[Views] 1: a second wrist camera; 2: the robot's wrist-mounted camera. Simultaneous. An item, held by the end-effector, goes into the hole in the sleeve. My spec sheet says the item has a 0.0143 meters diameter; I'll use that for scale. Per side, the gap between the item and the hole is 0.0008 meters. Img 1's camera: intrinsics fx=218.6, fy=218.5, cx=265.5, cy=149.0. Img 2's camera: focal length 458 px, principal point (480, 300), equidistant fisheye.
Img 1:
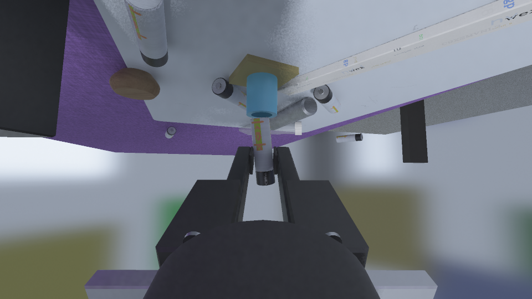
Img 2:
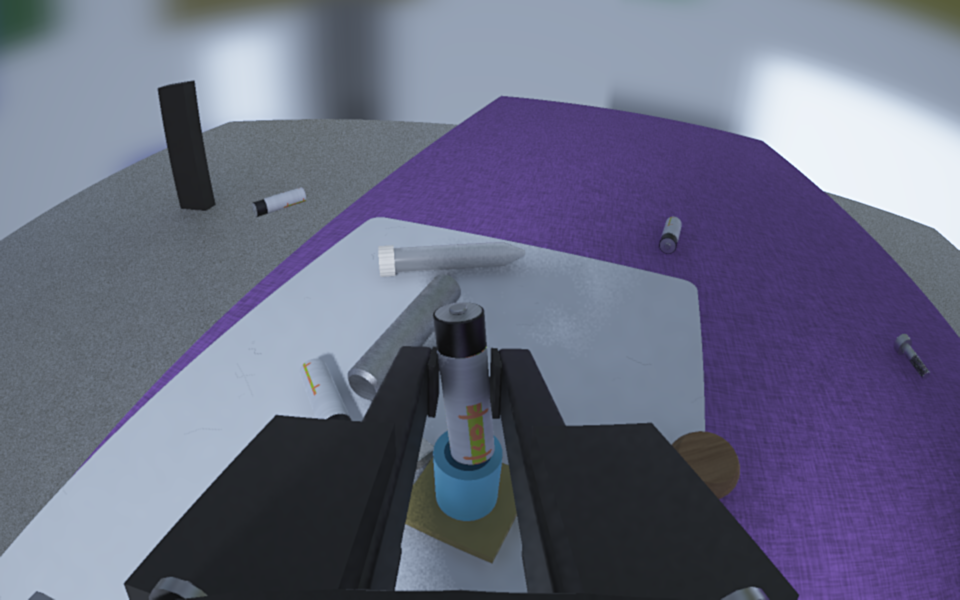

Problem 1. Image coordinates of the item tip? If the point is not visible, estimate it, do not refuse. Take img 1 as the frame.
(259, 118)
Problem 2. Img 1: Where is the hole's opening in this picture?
(261, 115)
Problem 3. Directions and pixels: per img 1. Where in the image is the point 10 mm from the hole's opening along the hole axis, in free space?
(261, 128)
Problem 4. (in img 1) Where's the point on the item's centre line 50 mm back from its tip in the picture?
(266, 183)
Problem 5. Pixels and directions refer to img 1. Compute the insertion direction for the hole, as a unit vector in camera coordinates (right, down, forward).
[0.01, -1.00, 0.10]
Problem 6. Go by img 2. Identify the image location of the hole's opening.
(467, 451)
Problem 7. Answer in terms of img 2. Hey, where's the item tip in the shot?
(472, 450)
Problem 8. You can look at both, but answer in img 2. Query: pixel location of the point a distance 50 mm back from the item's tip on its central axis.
(458, 311)
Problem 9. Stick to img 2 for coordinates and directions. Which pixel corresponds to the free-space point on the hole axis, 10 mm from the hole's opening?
(468, 433)
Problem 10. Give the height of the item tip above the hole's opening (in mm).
2.7 mm
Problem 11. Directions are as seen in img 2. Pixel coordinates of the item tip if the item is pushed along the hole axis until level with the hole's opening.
(472, 455)
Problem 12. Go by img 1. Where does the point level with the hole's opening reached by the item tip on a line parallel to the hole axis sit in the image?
(259, 114)
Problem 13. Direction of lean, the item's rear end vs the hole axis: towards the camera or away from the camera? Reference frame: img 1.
away
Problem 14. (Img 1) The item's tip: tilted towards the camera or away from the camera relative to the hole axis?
towards
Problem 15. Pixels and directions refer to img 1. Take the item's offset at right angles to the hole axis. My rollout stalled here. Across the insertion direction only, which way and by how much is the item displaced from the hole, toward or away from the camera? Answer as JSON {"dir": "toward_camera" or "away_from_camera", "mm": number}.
{"dir": "toward_camera", "mm": 1.5}
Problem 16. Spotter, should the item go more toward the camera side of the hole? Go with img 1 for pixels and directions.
No
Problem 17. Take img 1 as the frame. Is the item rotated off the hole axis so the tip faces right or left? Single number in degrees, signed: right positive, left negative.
-6
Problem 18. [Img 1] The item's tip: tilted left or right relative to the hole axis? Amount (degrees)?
left, 6°
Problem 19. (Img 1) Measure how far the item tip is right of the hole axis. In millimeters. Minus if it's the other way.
-1.6
